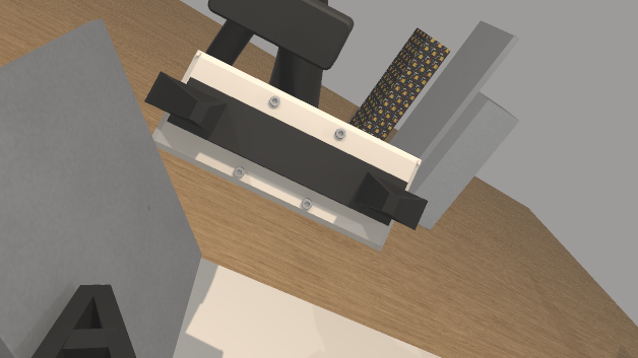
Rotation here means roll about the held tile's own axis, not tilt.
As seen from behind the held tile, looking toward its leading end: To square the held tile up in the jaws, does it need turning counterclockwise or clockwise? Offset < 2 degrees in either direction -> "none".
Clockwise
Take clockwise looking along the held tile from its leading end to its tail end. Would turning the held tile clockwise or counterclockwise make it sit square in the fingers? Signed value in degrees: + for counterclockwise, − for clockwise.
14
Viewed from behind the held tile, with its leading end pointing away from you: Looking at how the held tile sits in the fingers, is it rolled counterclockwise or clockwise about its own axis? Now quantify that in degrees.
Counterclockwise, 14 degrees
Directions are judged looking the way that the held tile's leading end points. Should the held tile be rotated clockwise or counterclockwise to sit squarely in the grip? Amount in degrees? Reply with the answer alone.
Clockwise, 14 degrees
